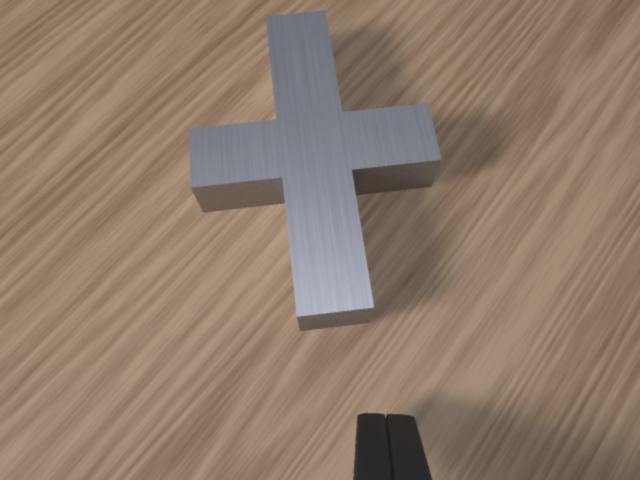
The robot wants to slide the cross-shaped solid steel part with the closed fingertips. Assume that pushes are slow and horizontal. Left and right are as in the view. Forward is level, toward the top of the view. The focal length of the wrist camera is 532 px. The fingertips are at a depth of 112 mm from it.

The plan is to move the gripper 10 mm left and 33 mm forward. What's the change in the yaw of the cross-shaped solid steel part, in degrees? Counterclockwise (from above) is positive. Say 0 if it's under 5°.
0

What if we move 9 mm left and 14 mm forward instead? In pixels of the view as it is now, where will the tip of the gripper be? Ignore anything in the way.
(340, 355)

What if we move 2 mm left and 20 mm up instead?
(383, 414)
